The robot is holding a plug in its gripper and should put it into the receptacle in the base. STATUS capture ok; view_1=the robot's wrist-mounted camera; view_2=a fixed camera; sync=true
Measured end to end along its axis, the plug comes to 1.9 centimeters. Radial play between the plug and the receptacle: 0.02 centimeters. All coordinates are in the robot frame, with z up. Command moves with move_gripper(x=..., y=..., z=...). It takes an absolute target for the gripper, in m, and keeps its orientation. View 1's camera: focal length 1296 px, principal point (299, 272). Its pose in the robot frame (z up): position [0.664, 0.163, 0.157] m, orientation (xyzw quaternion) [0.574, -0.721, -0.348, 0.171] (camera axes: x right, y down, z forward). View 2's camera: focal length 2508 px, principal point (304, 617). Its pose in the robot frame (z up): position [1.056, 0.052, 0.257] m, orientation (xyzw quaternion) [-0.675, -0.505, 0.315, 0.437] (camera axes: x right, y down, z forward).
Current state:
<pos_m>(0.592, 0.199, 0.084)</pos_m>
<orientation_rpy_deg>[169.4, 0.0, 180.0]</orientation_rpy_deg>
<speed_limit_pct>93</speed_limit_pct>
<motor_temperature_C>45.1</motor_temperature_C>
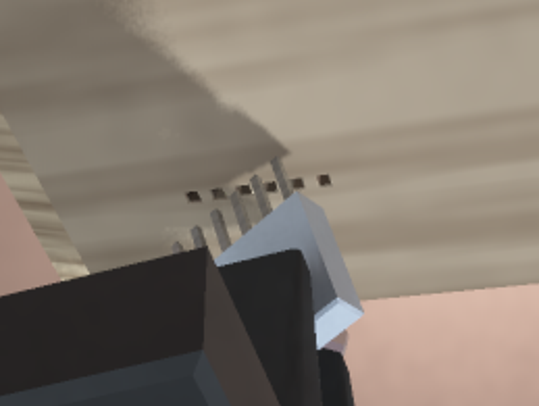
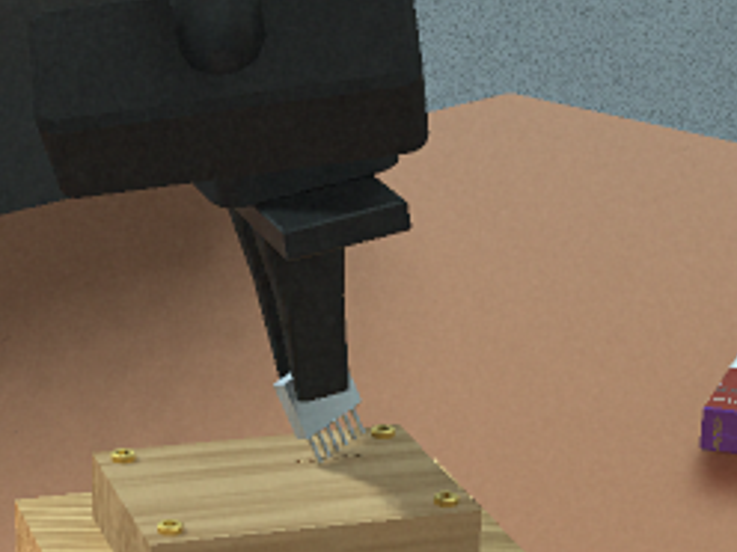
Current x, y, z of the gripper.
(0.592, 0.199, 0.084)
